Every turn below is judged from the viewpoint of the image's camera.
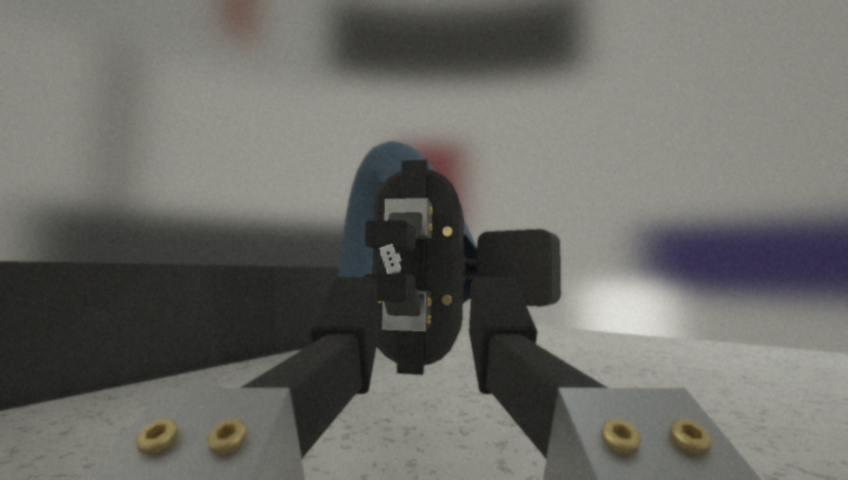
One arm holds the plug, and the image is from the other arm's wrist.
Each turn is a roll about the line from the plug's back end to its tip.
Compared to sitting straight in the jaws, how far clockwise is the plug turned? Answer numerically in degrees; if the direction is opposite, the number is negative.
-20.8

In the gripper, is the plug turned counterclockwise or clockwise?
Counterclockwise
